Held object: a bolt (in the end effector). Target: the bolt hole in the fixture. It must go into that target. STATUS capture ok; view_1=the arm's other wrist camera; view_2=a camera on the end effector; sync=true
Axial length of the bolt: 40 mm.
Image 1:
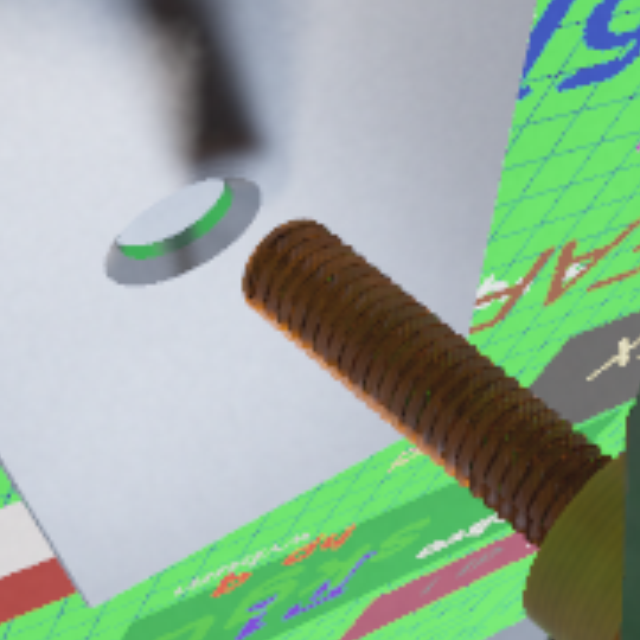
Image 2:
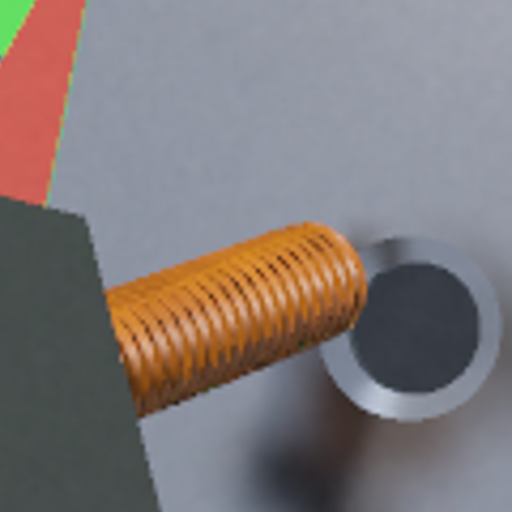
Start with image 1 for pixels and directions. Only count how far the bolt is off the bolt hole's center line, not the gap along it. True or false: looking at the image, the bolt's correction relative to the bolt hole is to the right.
False
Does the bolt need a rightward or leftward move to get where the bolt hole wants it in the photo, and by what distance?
Leftward, 4.7 mm
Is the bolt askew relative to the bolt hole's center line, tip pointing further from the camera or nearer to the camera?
further
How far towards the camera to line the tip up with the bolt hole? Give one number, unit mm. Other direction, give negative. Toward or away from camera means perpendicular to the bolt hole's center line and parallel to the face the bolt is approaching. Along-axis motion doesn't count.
3.0
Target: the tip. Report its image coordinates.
(283, 263)
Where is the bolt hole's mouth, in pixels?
(184, 232)
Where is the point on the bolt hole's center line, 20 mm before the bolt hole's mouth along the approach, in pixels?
(334, 469)
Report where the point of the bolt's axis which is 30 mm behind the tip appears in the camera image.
(584, 510)
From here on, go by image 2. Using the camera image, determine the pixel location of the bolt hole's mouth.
(407, 328)
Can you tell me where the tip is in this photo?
(317, 279)
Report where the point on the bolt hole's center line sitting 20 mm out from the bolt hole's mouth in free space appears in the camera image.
(297, 325)
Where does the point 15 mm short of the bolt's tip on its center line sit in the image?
(172, 335)
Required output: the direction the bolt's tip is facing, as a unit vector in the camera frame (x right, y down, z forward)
[0.73, -0.26, 0.64]
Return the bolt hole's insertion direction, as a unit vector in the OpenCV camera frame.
[0.55, -0.01, 0.84]
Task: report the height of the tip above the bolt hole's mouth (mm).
4.3 mm
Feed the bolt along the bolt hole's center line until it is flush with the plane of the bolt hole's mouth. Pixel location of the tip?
(340, 281)
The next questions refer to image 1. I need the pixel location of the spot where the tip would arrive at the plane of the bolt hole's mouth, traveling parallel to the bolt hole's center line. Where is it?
(252, 214)
